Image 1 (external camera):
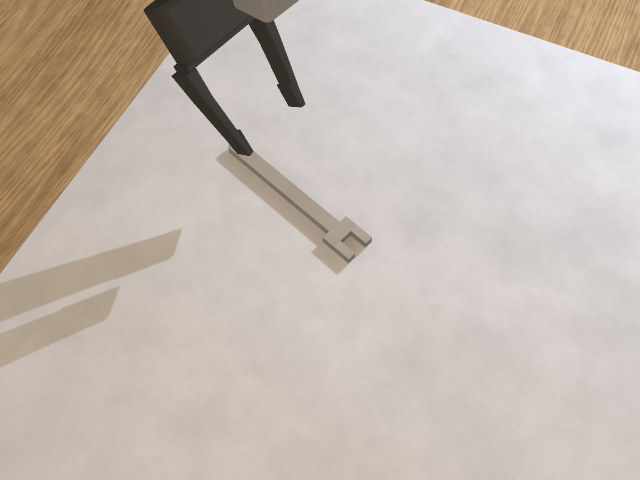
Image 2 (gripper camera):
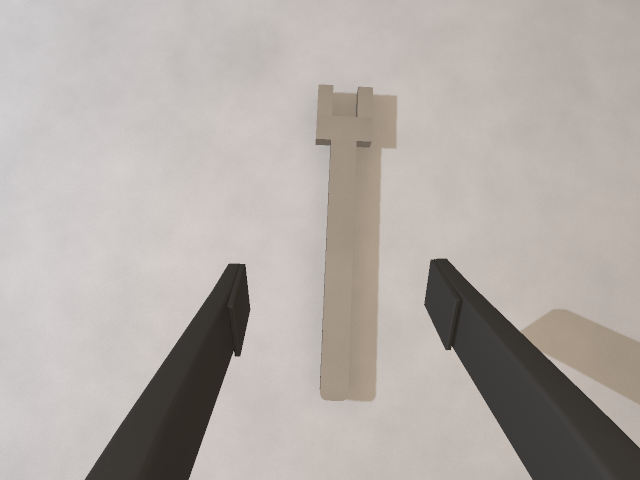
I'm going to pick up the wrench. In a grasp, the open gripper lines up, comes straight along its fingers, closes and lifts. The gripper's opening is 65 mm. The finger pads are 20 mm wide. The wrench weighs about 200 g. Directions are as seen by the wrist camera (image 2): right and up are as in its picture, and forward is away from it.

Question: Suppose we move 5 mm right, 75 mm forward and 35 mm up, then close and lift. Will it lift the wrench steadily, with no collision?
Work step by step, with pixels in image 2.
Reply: Open fingertips: (283, 208) and (398, 205)
Their height above the table: 9 mm
Way in: clear.
The fingers overlap it by 6 mm from their tips.
Width at the pads: 15 mm
Once gripped, the pads press on it about 5° from head-on.
Weight: about 200 g
Center of mass: (340, 220)
The pads can hold that.
Answer: Yes.

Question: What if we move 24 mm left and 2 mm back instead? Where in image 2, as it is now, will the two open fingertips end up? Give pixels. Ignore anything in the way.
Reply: (180, 287) and (362, 282)
